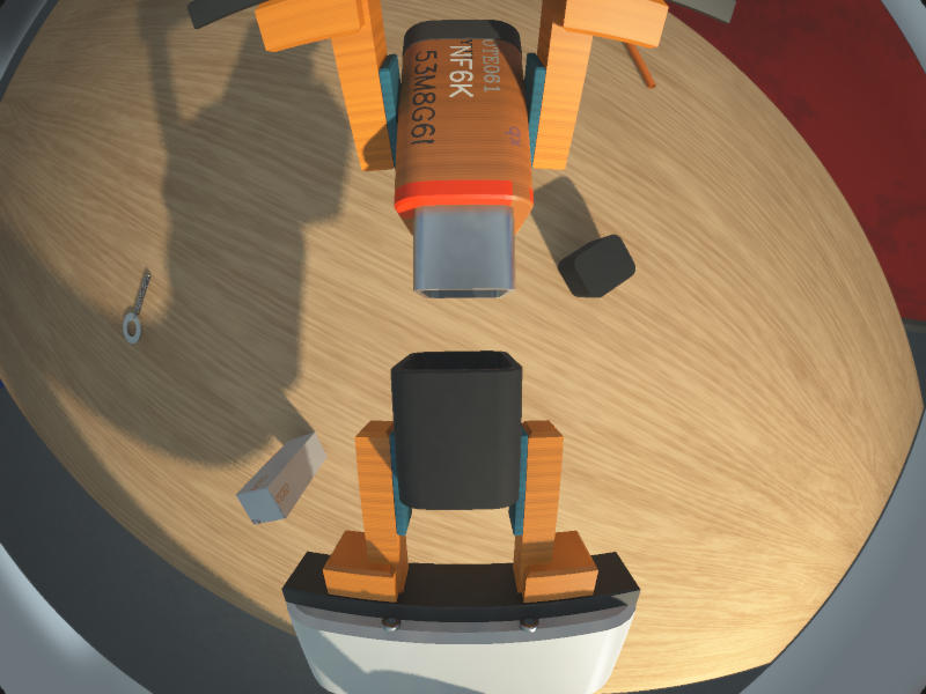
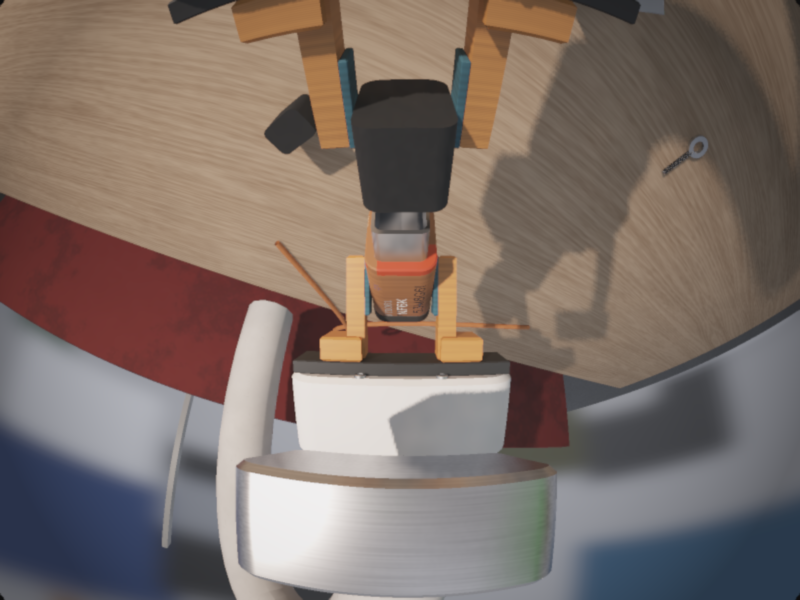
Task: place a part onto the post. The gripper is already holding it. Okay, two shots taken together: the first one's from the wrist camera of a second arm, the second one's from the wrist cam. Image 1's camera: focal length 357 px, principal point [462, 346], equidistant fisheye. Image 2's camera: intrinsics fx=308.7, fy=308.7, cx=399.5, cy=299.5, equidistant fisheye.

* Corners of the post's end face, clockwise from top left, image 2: [374, 180], [426, 180], [430, 234], [369, 234]
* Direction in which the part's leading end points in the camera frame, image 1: [-0.02, -1.00, -0.10]
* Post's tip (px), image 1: [464, 294]
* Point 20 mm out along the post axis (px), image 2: [399, 158]
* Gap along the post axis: 0.0137 m
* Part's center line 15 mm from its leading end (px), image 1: [458, 426]
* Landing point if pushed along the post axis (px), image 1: [456, 293]

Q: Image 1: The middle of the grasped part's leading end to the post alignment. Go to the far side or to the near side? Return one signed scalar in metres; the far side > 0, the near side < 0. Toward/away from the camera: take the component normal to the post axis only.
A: 0.0019
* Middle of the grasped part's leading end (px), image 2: [405, 177]
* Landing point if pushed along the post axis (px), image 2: [405, 208]
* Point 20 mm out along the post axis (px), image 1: [465, 386]
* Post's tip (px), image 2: [400, 204]

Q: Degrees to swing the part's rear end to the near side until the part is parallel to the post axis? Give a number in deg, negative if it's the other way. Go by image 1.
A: 1
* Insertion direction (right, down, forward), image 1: [-0.01, -1.00, -0.07]
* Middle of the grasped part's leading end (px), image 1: [457, 358]
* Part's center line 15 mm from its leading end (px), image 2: [404, 136]
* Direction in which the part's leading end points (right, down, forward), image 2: [0.02, 0.48, 0.88]
